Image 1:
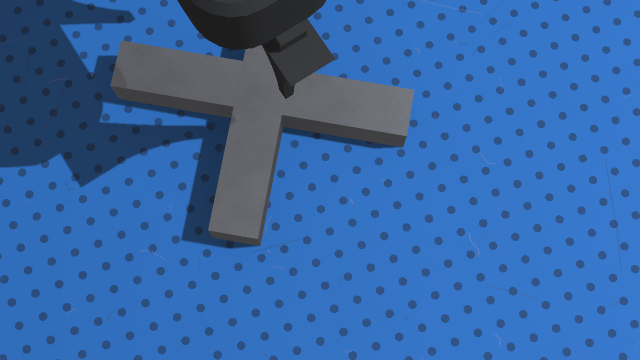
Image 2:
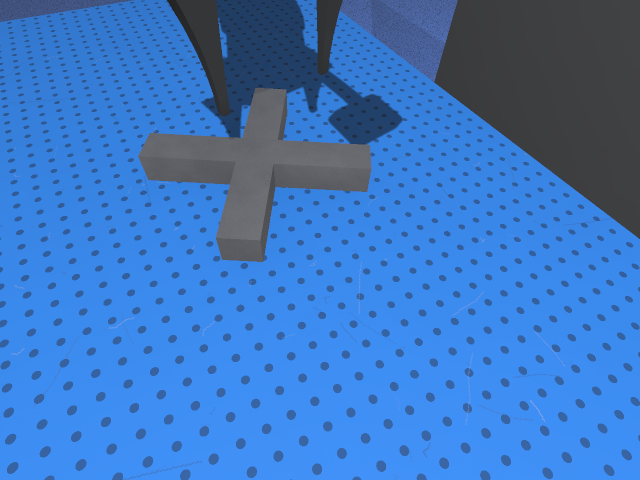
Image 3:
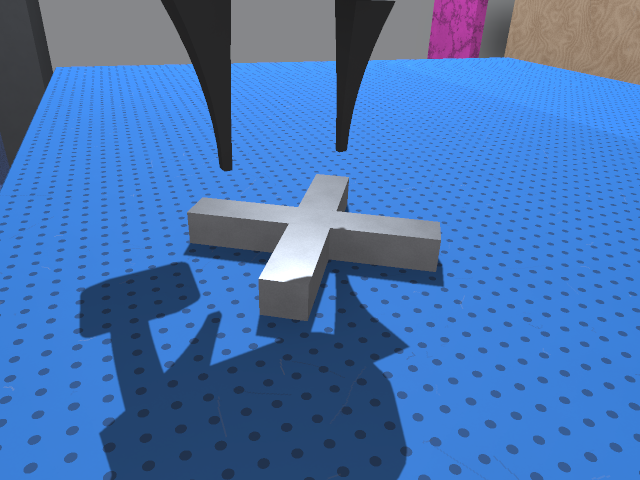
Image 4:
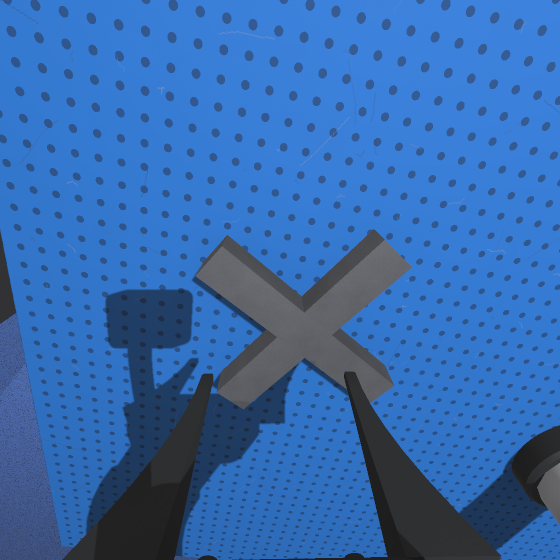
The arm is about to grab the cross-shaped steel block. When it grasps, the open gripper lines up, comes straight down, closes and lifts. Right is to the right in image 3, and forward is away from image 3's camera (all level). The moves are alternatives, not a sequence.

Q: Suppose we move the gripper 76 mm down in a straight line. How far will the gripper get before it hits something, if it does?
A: About 37 mm

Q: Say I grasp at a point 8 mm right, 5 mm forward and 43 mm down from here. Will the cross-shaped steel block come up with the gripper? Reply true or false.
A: true

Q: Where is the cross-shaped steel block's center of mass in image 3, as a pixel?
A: (312, 232)
